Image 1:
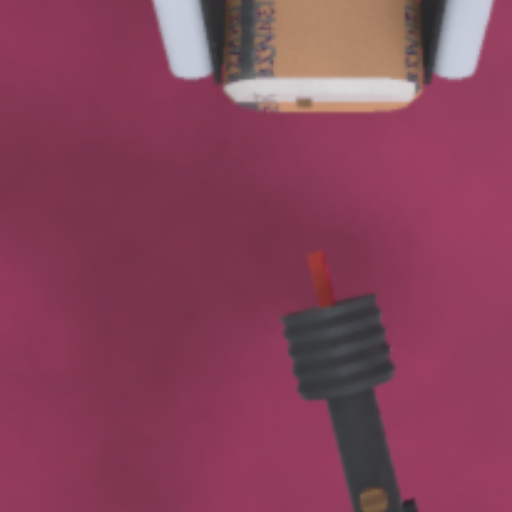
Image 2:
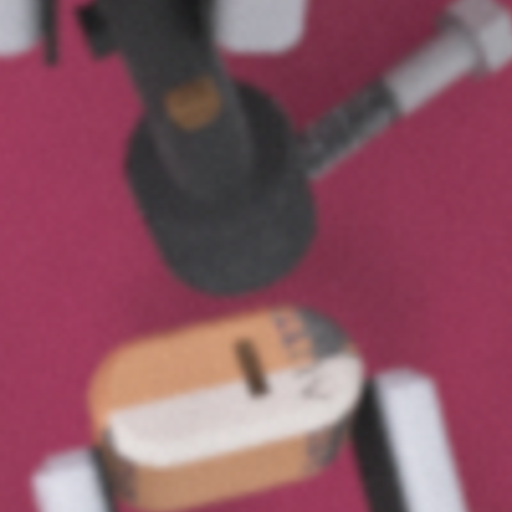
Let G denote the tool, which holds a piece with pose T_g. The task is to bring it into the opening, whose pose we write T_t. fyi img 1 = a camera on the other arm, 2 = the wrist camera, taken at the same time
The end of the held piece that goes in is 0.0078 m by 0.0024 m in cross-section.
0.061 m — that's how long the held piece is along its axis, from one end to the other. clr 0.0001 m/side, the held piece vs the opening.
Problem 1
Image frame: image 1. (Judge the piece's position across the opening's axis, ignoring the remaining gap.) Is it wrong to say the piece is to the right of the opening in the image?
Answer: No
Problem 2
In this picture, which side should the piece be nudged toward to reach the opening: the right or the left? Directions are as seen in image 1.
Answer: It should be nudged toward the left.
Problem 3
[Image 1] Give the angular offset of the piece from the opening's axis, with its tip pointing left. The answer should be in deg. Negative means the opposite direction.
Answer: 14
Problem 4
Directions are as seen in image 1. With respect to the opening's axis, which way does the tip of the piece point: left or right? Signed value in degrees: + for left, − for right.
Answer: 14
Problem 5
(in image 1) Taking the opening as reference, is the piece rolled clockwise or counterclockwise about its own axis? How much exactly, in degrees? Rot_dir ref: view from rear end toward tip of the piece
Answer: 4° counterclockwise
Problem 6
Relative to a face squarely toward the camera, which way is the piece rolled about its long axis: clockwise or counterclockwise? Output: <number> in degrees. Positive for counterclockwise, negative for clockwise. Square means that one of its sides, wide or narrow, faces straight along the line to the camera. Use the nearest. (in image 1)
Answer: 4
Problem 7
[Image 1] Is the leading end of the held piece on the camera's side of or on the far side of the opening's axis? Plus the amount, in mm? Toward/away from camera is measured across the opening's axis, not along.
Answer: 0.0 mm
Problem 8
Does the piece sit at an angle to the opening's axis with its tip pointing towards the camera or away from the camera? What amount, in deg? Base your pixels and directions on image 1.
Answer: 1° towards
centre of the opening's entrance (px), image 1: (304, 103)
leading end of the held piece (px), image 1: (314, 252)
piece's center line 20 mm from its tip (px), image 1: (344, 370)
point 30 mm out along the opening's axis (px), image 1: (304, 282)
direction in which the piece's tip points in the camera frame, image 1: [-0.24, -0.97, 0.03]
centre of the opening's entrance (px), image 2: (251, 367)
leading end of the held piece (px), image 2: (250, 261)
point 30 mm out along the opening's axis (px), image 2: (269, 233)
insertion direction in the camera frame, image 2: [0.00, 0.45, 0.89]
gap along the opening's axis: 25.0 mm
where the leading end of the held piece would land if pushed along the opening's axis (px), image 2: (237, 371)
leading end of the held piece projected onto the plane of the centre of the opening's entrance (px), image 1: (315, 103)
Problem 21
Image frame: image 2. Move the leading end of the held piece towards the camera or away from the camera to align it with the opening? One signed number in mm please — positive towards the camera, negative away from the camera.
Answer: -0.7
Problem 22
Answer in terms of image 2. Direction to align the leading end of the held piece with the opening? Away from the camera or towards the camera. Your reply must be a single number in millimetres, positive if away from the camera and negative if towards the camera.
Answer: 0.7
